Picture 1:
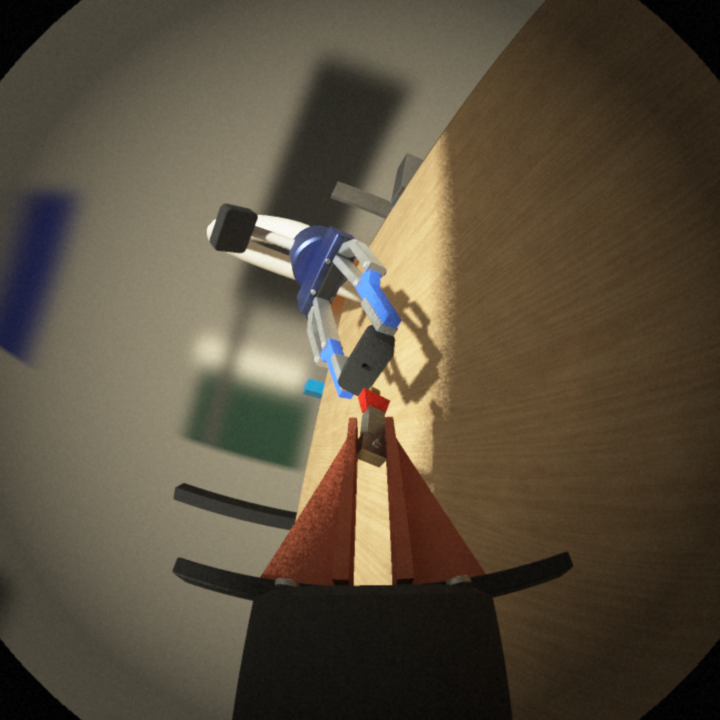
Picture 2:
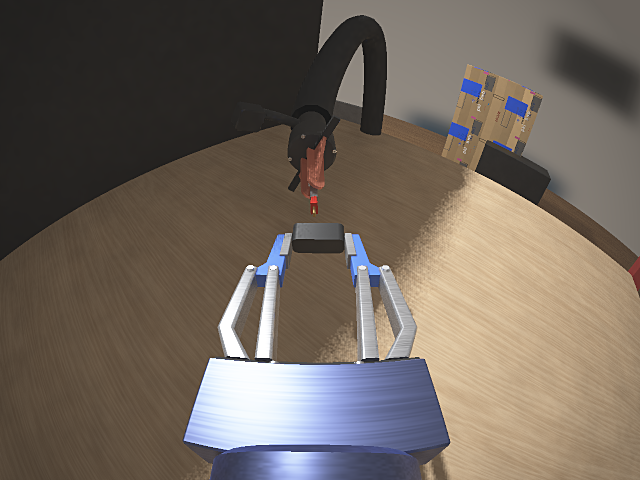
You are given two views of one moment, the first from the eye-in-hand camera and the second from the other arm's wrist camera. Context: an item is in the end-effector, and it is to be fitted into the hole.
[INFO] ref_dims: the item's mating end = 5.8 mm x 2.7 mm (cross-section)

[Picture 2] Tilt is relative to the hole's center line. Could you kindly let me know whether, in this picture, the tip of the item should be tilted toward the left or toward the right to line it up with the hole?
The tip should be tilted toward the left.
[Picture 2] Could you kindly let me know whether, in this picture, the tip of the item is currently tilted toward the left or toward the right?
The tip is tilted toward the right.
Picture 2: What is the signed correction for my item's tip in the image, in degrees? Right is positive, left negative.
-3.0°
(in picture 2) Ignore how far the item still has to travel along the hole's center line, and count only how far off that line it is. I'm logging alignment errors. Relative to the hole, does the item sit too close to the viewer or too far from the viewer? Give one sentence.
It sits too far from the viewer.
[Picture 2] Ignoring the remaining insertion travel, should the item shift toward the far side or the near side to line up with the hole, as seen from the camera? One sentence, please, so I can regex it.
It should shift toward the near side.
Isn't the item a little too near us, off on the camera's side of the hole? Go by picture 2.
No
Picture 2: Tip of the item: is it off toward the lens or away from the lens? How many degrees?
Toward the lens, 3.4°
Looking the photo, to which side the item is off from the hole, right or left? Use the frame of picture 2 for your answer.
Left
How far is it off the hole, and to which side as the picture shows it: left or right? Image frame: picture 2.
3 mm to the left
